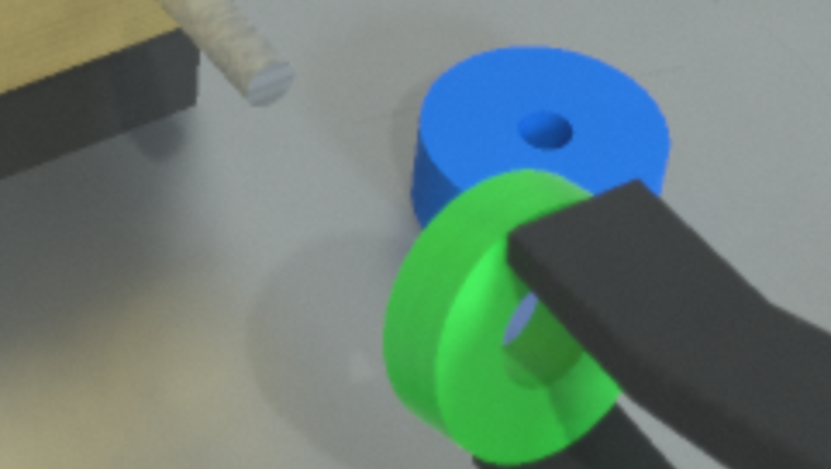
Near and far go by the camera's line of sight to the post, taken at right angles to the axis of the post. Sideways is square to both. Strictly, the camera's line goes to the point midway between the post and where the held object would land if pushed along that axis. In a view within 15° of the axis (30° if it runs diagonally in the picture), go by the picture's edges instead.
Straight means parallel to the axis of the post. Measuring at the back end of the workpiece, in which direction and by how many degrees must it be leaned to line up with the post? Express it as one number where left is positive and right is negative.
+11°

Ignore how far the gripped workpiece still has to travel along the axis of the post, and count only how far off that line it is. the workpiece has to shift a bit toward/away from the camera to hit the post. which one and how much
toward, 1.8 mm

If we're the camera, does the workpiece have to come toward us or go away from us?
toward us

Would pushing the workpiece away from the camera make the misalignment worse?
Yes

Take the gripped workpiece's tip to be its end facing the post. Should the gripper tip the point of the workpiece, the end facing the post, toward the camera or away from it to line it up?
Toward the camera

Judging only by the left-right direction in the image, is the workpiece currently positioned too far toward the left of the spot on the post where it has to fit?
No

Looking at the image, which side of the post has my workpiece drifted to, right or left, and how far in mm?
Right, 2.5 mm

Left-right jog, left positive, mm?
2.5 mm
